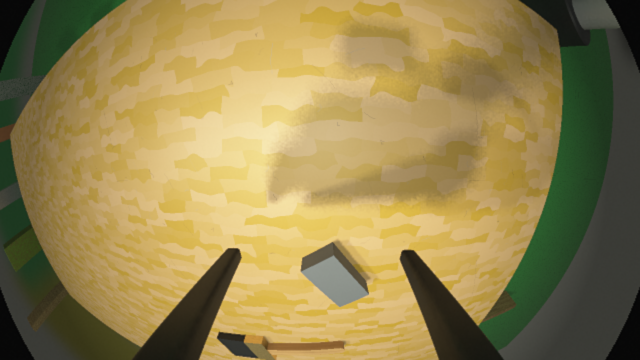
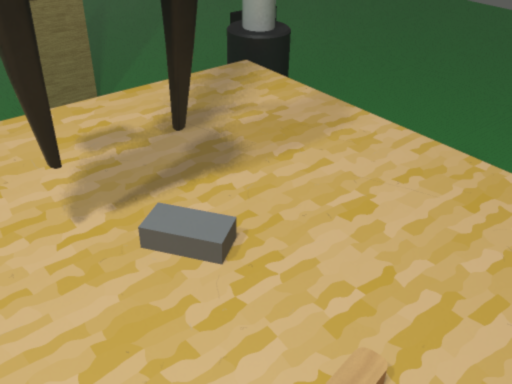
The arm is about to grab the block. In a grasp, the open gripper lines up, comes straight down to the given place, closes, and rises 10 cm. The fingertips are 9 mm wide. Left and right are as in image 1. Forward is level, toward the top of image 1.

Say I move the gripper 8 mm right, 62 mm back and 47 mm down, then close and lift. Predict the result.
It's held firmly, and lifts cleanly.

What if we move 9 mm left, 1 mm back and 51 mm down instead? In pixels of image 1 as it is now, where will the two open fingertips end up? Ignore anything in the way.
(252, 210) and (366, 212)

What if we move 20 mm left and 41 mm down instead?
(234, 215) and (354, 218)

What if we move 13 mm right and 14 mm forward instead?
(259, 233) and (427, 231)

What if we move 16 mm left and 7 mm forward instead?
(211, 240) and (373, 247)
